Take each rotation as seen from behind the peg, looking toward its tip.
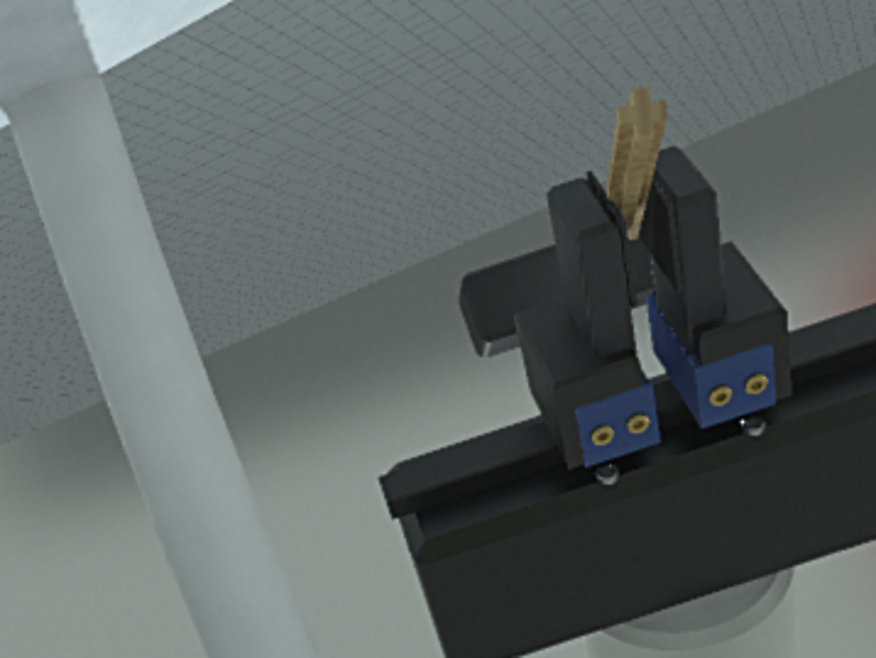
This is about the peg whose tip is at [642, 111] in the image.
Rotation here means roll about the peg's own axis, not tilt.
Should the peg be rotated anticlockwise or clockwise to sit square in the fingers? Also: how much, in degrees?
Clockwise, 12.4 degrees
